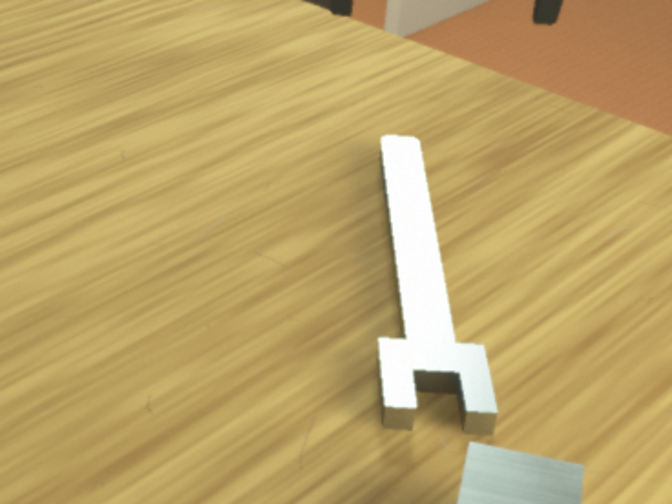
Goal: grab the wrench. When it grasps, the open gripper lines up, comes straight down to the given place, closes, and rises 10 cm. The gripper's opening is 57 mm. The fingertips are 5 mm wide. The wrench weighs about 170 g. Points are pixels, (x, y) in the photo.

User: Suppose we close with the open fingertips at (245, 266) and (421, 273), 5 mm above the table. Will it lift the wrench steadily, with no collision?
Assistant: No
